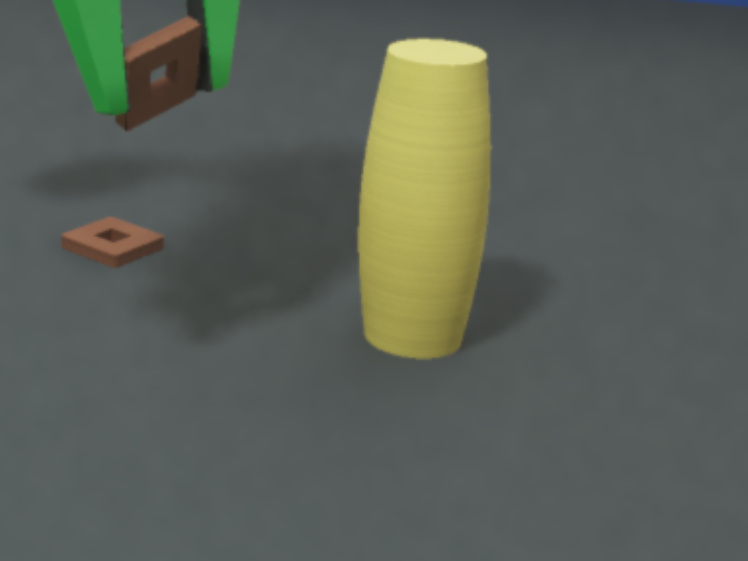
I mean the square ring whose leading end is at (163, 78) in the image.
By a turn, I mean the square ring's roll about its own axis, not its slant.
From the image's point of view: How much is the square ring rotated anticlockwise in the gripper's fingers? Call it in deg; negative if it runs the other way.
16.0
